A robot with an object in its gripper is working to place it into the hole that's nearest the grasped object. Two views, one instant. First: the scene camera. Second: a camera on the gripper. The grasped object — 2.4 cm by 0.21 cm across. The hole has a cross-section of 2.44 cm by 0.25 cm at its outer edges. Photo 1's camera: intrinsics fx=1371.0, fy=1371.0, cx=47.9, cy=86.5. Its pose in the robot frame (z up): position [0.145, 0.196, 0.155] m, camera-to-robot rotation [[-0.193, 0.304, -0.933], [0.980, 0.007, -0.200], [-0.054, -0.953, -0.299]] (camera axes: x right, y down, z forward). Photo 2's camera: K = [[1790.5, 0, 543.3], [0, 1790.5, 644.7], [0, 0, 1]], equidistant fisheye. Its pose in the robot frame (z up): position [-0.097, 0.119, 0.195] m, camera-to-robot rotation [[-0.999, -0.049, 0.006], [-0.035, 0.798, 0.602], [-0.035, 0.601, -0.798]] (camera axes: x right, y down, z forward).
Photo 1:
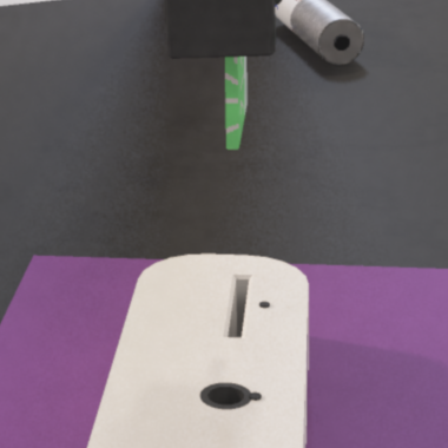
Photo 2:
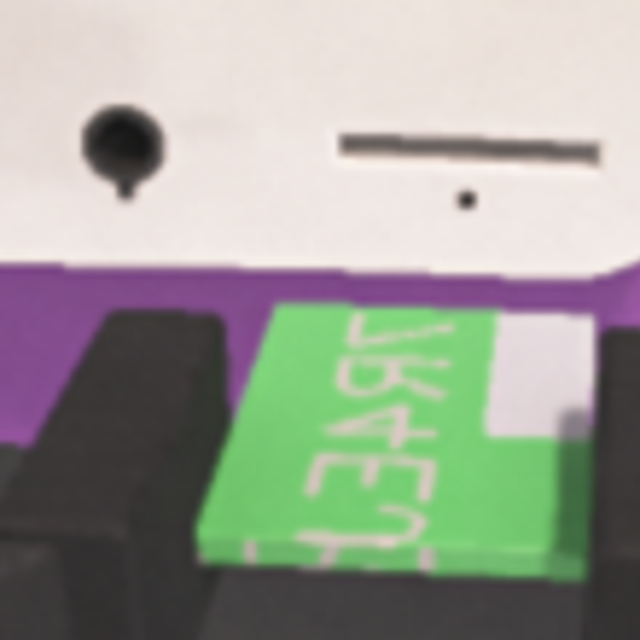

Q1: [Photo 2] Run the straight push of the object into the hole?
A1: Yes. It's lined up and straight, so push it straight in.
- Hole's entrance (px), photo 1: (238, 304)
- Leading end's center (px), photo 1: (237, 125)
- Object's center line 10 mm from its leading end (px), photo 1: (236, 72)
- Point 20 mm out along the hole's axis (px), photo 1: (237, 204)
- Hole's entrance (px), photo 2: (467, 152)
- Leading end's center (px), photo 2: (434, 321)
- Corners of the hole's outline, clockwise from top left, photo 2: (337, 136), (599, 145), (598, 170), (337, 160)
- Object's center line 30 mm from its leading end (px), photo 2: (393, 539)
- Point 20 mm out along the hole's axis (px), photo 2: (450, 238)
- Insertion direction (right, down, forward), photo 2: [0.03, -0.60, 0.80]
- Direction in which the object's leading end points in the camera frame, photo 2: [0.03, -0.60, 0.80]
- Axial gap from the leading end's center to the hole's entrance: 35.0 mm
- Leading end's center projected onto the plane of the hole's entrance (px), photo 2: (467, 154)
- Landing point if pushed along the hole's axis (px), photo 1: (239, 304)
